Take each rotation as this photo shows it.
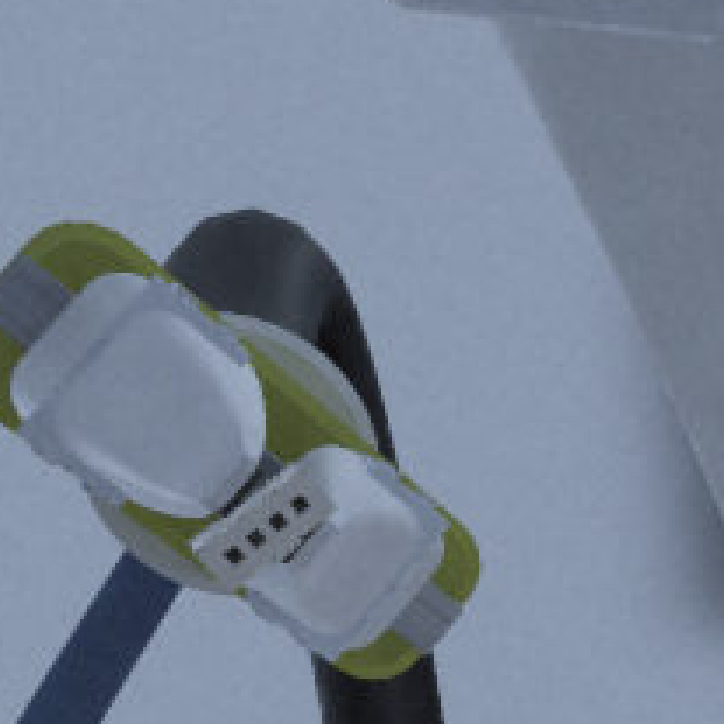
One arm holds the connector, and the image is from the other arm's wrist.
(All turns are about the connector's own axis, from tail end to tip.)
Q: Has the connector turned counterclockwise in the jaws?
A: No

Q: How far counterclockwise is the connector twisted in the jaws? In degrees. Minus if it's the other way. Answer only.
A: -11
